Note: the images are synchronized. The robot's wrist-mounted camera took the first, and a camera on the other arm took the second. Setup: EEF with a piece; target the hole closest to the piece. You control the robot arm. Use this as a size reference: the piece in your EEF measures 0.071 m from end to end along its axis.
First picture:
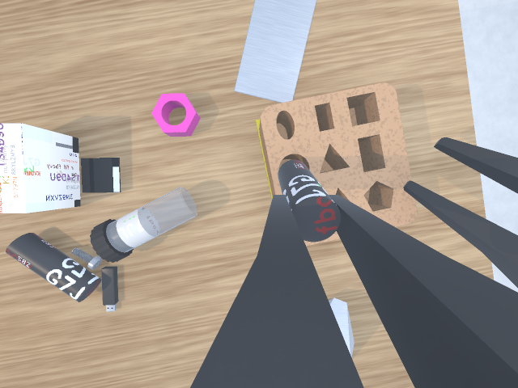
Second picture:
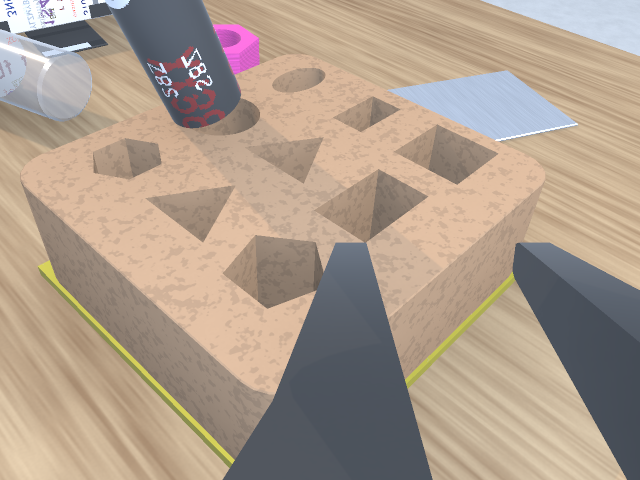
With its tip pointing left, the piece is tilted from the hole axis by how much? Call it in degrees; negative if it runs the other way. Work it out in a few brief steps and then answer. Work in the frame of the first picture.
Tip at [293, 174]
50 mm back along its center line: [306, 201]
If it were straight, that would be at [309, 170]
The difference has a component of 2.1 px left
At about 1.91 px/mm, that's 2.1 / 1.91 = 1.1 mm
Its tail end leans asin(1.1 / 50) = 1° that way, so its tip points right
So: -1

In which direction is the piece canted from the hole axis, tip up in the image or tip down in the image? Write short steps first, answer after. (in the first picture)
Tip at [293, 174]
50 mm back along its center line: [306, 201]
If it were straight, that would be at [309, 170]
The difference has a component of 30.9 px down in the image
At about 1.91 px/mm, that's 30.9 / 1.91 = 16.2 mm
Its tail end leans asin(16.2 / 50) = 19° that way, so its tip points up in the image
So: Up

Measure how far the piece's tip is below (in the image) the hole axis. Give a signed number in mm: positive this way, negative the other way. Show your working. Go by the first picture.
Tip at [293, 174], hole at [294, 169]
Gap along the axis ≈ 4.7 mm
Pushed straight in, it lands at [292, 174]
Its miss has a component of 5.5 px down in the image
Scale that way ≈ 1.33 px/mm
Offset = 5.5 / 1.33 = 4.1 mm
So: +4.1
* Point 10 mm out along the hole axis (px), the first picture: [296, 168]
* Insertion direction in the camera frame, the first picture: [-0.02, -0.04, 1.00]
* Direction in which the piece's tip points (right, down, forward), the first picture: [0.00, -0.36, 0.93]
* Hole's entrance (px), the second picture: [221, 114]
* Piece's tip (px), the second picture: [205, 102]
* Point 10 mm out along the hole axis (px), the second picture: [219, 85]
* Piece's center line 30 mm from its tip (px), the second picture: [161, 13]
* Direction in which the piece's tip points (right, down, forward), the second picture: [0.24, 0.60, 0.77]
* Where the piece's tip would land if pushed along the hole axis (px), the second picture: [207, 116]
